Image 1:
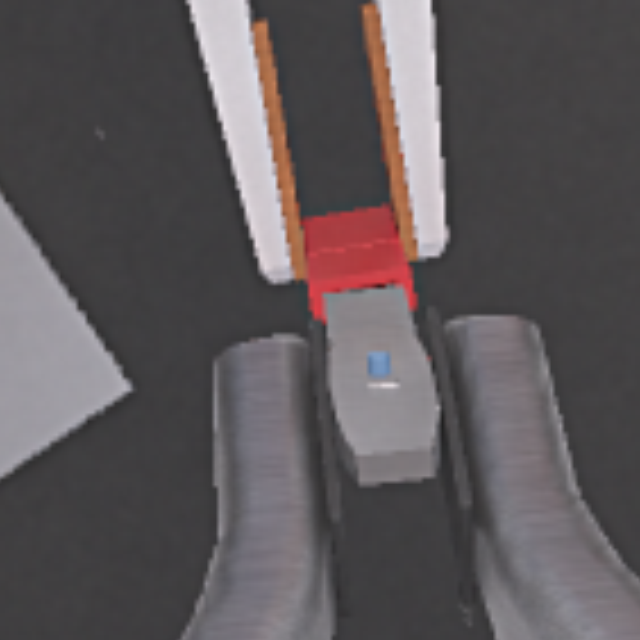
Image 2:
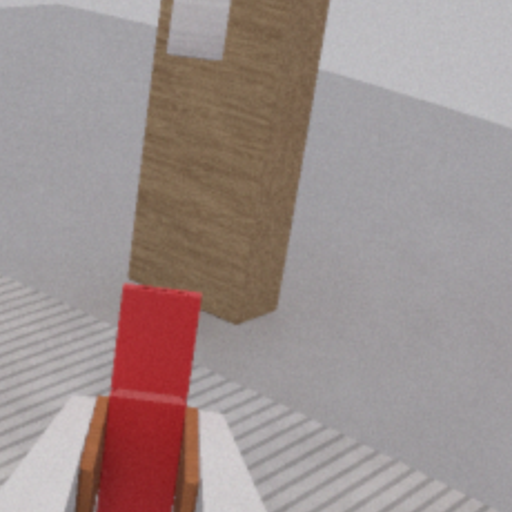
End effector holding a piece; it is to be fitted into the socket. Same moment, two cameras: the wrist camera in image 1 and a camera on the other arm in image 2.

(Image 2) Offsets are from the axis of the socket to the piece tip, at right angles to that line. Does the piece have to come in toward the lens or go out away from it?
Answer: out
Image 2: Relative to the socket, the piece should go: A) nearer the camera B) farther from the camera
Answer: B
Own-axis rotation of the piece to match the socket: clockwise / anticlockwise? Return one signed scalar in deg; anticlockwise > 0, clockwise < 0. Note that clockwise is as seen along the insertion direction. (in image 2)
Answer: +4
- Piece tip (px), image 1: [363, 296]
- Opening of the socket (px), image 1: [362, 295]
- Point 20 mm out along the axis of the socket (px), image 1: [372, 345]
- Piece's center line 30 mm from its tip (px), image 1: [386, 417]
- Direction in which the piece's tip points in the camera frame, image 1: [-0.08, -0.22, 0.97]
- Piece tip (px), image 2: [194, 57]
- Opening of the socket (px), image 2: [162, 290]
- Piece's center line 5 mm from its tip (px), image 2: [200, 17]
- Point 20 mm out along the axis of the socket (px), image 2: [182, 136]
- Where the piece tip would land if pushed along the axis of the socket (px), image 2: [162, 298]
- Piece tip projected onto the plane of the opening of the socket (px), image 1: [350, 228]
